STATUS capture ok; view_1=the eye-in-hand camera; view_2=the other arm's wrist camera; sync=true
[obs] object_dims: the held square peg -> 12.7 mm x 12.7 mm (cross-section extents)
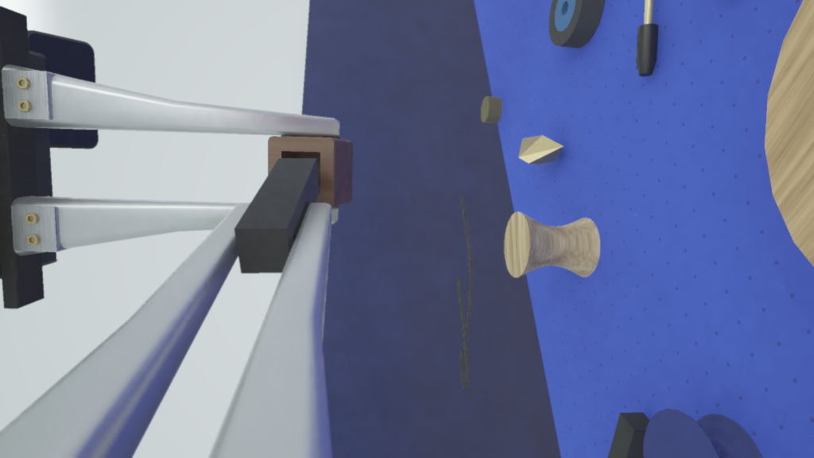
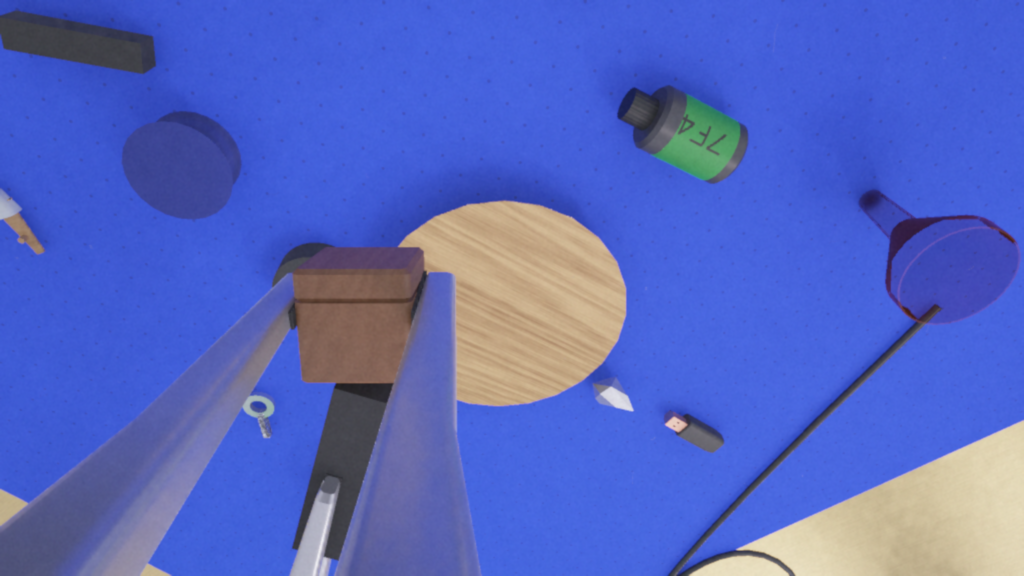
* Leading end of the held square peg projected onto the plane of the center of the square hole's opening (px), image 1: (304, 175)
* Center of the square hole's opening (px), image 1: (300, 172)
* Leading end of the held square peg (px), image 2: (366, 380)
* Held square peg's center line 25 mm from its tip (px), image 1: (285, 205)
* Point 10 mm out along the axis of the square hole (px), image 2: (371, 401)

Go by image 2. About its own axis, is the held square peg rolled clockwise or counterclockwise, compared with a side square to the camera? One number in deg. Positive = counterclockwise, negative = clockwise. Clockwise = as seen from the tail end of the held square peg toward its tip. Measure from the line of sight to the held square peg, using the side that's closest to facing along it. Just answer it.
3.8

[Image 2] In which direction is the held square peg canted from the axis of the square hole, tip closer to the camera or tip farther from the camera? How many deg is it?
14.9° closer

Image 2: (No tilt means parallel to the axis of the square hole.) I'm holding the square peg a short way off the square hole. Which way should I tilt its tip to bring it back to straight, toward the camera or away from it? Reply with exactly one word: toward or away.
away
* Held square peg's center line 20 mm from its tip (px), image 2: (348, 443)

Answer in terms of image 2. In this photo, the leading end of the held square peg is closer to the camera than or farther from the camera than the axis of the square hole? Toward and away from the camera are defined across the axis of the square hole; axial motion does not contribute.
Farther
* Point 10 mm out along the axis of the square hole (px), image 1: (289, 172)
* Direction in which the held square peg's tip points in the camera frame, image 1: [-0.02, -0.44, 0.90]
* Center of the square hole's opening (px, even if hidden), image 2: (368, 362)
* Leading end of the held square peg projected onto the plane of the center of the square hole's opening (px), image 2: (365, 360)

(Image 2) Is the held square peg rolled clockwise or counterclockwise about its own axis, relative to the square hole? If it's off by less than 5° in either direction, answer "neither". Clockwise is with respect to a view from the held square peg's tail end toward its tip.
neither
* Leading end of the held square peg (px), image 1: (299, 176)

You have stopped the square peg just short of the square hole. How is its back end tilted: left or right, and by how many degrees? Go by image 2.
Left, 15.5°

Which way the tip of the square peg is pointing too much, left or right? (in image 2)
It points too much to the right.

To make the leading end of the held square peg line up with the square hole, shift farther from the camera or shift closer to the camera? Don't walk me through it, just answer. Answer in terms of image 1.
Farther

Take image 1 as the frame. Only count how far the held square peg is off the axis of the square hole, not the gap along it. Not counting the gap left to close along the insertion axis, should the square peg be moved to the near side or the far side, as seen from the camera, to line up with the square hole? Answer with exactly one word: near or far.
far
